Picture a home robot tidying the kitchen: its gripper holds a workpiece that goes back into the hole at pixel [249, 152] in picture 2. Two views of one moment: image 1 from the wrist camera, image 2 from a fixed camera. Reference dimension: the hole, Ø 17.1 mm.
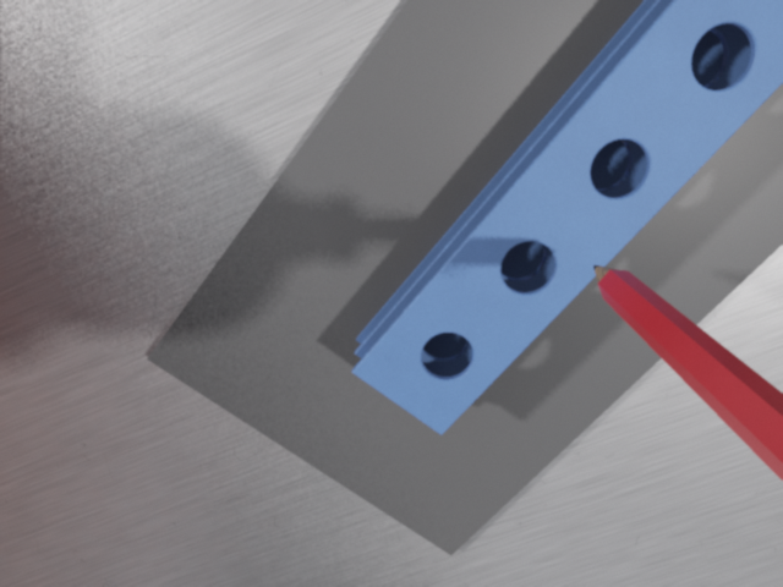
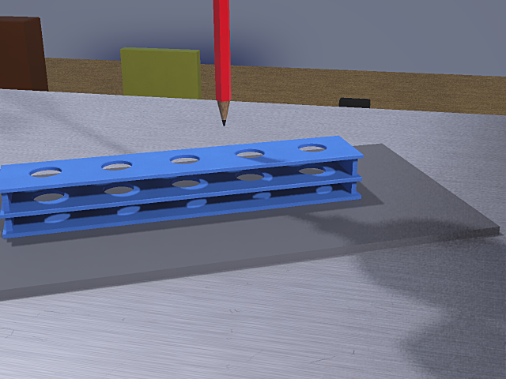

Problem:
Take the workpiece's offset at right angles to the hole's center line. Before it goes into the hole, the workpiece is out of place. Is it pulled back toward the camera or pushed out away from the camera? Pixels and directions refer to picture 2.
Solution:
Pushed out
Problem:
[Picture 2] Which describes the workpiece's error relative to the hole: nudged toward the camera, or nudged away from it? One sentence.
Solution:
It's nudged away from the camera.
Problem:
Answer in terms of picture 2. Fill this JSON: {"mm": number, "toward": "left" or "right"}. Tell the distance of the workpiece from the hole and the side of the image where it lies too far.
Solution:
{"mm": 15, "toward": "left"}
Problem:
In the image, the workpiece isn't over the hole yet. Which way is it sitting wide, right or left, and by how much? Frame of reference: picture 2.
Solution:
Left, 15 mm
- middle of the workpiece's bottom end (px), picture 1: (595,266)
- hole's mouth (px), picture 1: (529,268)
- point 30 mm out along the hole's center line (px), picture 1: (554,303)
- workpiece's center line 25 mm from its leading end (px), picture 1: (629,297)
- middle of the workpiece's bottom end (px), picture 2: (224,126)
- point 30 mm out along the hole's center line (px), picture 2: (249,103)
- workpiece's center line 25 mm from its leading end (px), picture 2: (223,84)
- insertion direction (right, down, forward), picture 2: [0.01, 0.93, 0.37]
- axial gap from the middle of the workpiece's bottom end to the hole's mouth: 15 mm
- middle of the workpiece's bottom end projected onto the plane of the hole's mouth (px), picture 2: (224,150)
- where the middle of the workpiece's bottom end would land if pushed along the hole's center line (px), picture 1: (578,251)
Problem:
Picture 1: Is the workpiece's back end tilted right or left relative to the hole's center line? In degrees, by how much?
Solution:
0.0°
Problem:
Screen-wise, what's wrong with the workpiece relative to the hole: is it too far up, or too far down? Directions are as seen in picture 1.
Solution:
It's too far up on the screen.
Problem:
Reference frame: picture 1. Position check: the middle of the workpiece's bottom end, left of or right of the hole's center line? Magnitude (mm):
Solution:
15 mm right
